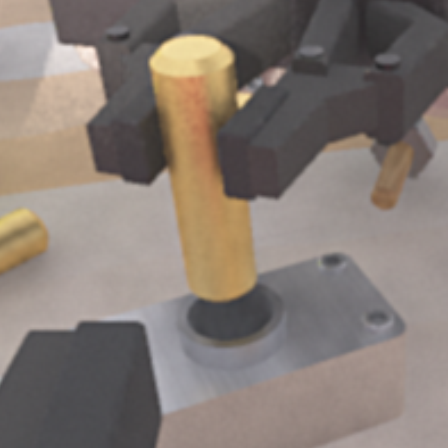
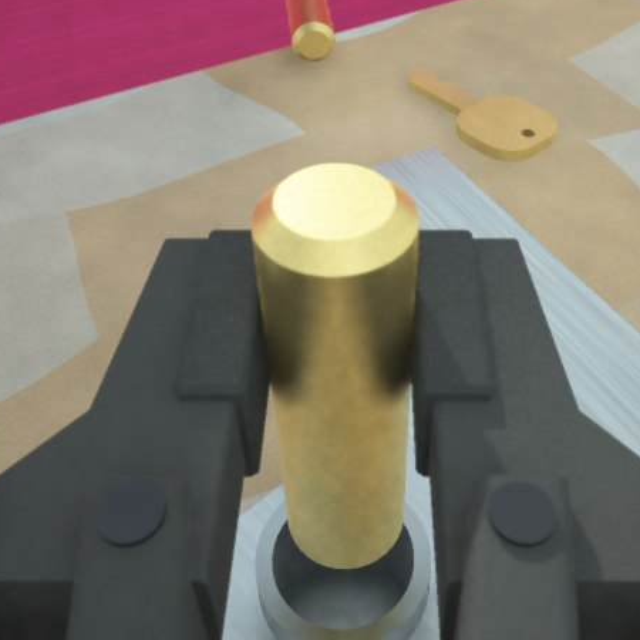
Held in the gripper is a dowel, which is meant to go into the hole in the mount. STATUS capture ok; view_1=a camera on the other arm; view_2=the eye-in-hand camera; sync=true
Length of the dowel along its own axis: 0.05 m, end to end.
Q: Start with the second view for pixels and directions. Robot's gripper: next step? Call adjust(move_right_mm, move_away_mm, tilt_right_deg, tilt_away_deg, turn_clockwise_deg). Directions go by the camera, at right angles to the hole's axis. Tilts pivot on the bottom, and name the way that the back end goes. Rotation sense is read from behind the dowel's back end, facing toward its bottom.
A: adjust(-0.5, -0.7, 0, 0, 0)
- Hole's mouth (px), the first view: (230, 312)
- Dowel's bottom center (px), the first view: (223, 286)
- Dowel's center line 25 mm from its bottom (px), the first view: (208, 178)
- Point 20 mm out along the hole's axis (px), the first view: (219, 232)
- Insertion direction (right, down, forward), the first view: [0.02, 0.78, 0.62]
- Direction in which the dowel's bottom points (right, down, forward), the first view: [0.02, 0.78, 0.62]
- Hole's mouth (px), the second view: (343, 555)
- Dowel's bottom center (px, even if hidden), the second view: (346, 521)
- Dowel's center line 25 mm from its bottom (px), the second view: (341, 392)
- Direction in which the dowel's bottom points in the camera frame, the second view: [0.00, 0.77, 0.64]
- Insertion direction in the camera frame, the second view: [0.00, 0.77, 0.64]
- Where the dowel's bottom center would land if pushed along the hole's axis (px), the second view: (347, 550)
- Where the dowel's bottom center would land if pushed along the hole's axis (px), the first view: (227, 314)
